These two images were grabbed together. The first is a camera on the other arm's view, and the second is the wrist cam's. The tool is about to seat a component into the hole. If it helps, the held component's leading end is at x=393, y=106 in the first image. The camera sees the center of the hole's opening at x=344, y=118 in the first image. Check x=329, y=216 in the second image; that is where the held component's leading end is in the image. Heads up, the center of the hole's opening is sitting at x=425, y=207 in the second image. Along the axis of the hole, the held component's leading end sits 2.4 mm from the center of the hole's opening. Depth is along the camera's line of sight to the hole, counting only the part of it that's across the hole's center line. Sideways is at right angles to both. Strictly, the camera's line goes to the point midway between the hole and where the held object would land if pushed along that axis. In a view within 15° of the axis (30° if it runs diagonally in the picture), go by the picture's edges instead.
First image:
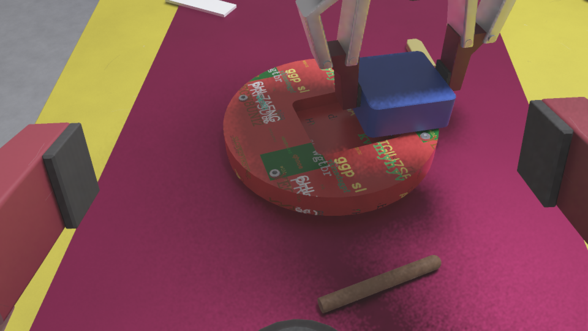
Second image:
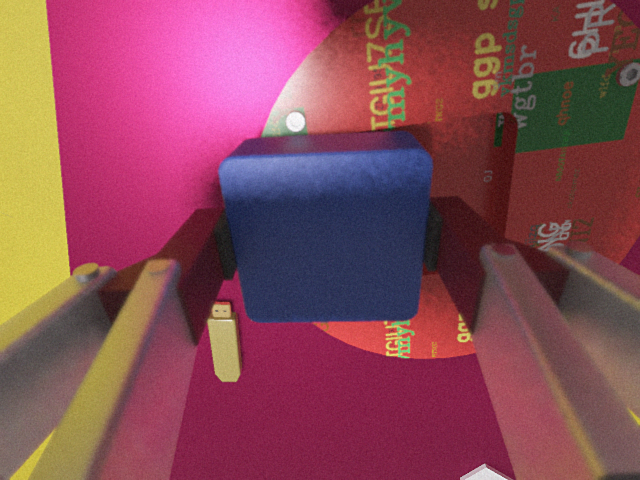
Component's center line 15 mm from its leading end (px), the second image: x=328, y=237
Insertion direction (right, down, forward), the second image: [0.00, -0.47, 0.88]
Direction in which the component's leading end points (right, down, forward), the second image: [0.04, -0.47, 0.88]
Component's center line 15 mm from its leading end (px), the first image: x=397, y=87
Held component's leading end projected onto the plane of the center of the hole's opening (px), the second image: x=328, y=213

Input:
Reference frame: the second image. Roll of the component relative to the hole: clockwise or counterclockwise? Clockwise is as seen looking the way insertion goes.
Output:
Clockwise
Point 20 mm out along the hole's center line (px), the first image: x=346, y=93
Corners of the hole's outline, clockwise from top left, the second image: x=334, y=135, x=520, y=109, x=501, y=266, x=351, y=283

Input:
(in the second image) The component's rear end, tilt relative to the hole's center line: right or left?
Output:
Left
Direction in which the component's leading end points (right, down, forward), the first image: [-0.02, 0.72, 0.70]
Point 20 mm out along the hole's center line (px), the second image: x=443, y=233
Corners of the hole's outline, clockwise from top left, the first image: x=290, y=101, x=367, y=84, x=404, y=135, x=318, y=156
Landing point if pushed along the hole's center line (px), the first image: x=393, y=109

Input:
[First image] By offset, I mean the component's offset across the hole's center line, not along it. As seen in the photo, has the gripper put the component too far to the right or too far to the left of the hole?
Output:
It has put it too far to the right.
